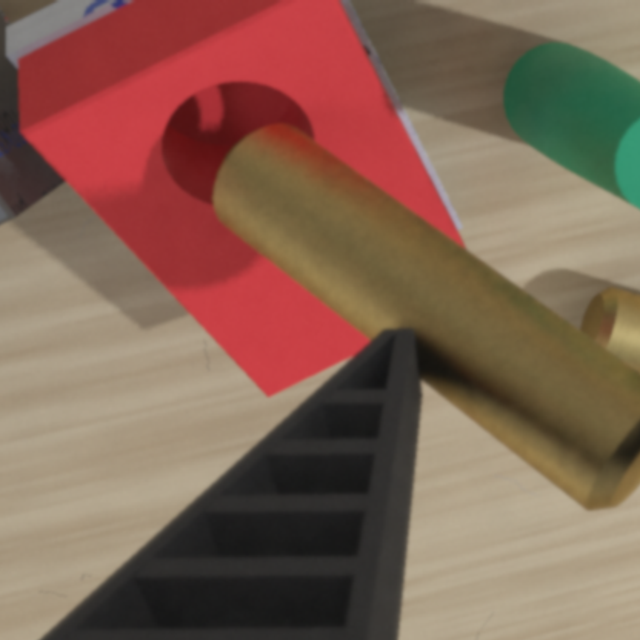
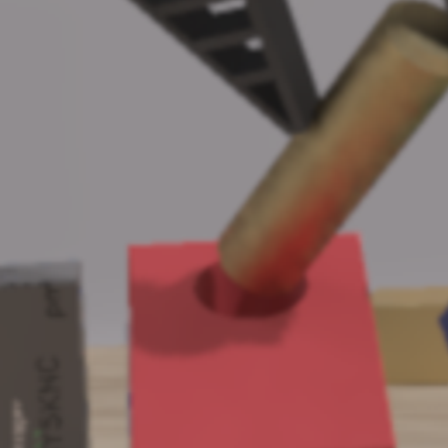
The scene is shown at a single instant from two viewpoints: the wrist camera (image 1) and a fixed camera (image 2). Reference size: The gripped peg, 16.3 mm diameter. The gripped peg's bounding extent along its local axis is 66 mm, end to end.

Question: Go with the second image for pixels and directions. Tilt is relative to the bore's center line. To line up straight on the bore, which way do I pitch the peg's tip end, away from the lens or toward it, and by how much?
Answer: Toward the lens, 16.4°
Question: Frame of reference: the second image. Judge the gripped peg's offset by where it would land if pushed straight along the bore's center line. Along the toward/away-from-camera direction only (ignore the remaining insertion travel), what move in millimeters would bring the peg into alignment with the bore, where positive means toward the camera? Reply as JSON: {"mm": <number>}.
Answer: {"mm": -0.8}
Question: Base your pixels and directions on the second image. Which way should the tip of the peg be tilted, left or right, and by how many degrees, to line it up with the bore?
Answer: Right, 26.5 degrees
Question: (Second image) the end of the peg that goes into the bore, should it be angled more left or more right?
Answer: right
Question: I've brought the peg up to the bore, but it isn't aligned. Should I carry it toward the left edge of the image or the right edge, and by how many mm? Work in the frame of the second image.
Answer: The left edge, 0.6 mm
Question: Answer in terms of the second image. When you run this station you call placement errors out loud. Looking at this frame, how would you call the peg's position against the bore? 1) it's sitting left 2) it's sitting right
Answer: 2
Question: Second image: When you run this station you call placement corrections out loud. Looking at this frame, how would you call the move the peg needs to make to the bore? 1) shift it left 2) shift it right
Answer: 1
